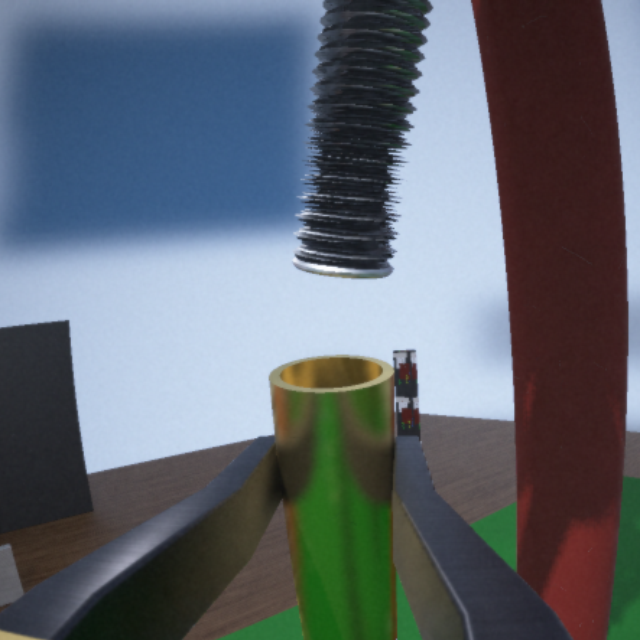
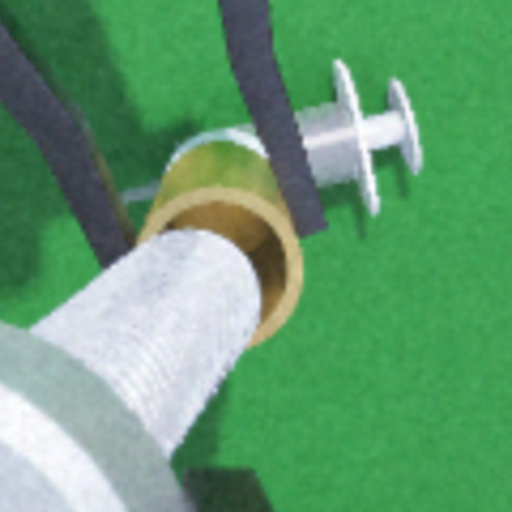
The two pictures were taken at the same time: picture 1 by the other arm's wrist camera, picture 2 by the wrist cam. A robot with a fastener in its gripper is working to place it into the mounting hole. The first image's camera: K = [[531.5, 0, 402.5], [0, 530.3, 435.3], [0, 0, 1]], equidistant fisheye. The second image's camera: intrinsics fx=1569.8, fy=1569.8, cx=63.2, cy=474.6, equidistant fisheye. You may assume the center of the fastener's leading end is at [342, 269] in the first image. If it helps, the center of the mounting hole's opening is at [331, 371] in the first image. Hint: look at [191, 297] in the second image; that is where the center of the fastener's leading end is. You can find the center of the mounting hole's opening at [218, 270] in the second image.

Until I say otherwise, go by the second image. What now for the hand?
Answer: Tilt the fastener's rear end 8° right, pivoting on its leading end. Shift the fastener 3.4 mm right. Then guide it straight in.
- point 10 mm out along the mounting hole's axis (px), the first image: [329, 323]
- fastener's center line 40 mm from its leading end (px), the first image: [368, 63]
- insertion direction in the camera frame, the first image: [0.00, 0.91, 0.41]
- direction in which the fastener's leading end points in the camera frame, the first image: [-0.13, 0.88, 0.45]
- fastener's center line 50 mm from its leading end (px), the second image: [109, 385]
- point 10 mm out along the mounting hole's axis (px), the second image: [217, 282]
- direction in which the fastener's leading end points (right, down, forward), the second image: [0.25, -0.30, 0.92]
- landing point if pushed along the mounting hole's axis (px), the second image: [195, 270]
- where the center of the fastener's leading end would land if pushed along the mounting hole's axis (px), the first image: [346, 373]
